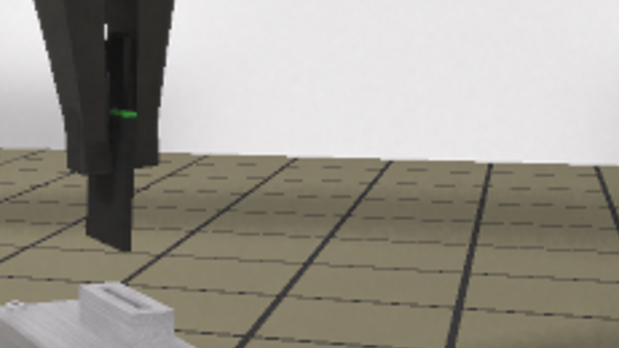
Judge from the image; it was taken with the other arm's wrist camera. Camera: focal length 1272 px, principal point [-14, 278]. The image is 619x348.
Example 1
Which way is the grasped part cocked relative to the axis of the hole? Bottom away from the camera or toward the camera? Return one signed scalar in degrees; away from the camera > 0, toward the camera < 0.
-1
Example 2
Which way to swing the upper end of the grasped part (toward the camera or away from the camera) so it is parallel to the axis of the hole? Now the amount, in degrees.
Toward, 1°
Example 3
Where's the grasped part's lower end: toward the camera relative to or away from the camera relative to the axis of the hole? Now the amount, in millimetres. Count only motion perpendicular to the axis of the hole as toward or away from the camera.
Unclear from this view: somewhere between 7 mm toward and 5 mm away. A closer look or another angle would help.
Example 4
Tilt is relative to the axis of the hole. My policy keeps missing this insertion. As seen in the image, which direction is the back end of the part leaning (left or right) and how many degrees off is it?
Right, 2 degrees
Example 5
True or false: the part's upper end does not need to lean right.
true
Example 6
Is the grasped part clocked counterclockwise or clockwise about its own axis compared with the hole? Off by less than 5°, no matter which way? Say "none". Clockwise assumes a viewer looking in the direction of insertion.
none
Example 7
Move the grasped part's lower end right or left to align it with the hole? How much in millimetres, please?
Right, 4 mm
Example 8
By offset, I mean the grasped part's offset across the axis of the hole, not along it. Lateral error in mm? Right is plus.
-4 mm
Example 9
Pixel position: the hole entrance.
[124, 297]
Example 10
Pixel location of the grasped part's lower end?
[107, 243]
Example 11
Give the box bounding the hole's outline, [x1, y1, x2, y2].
[100, 286, 150, 308]
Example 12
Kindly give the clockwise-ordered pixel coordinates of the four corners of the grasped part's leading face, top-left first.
[85, 235], [93, 235], [131, 252], [122, 252]
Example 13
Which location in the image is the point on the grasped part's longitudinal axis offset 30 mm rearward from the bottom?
[112, 117]
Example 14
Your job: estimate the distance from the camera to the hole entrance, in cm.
30.7 cm
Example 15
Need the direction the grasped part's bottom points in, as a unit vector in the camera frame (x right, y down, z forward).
[-0.02, 0.98, 0.20]
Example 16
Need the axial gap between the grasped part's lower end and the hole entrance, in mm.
13 mm
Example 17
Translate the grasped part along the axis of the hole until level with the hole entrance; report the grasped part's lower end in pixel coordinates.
[107, 296]
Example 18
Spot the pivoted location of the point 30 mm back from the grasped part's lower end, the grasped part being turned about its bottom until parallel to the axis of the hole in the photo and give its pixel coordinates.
[107, 117]
